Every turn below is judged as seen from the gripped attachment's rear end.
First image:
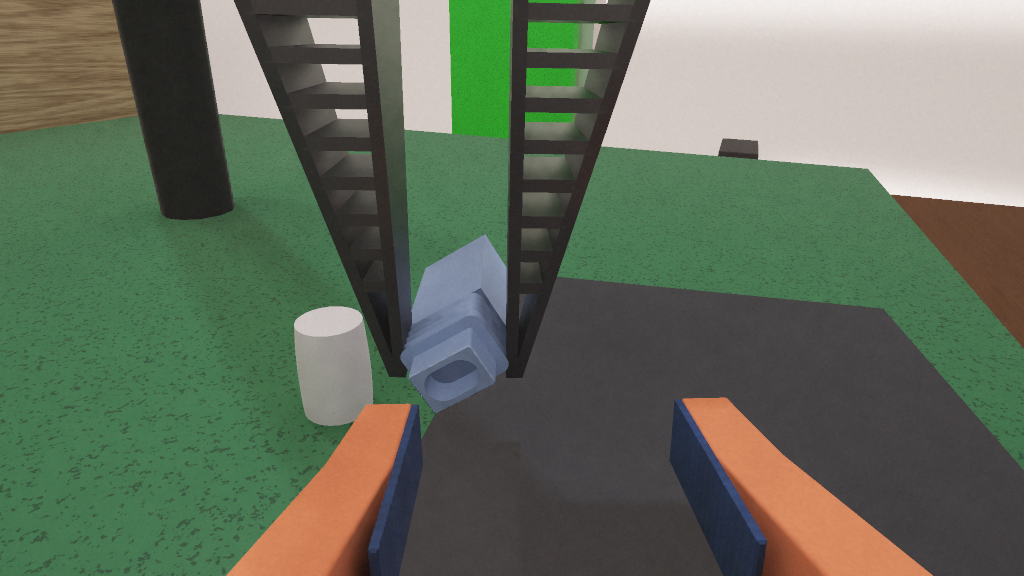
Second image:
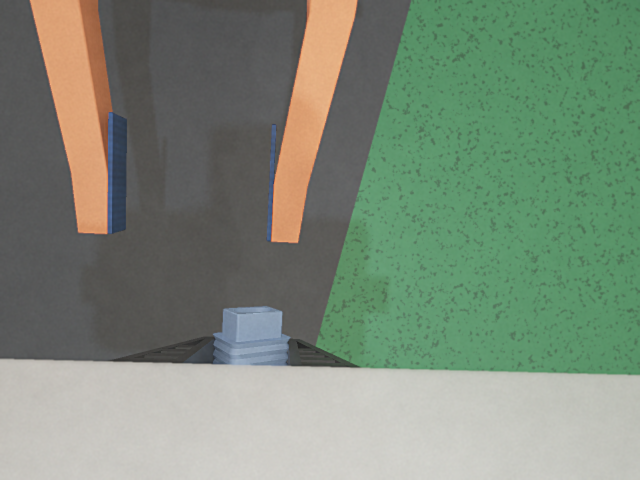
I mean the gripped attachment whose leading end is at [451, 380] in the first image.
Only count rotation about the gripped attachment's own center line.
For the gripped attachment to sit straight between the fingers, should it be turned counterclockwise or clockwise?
Counterclockwise
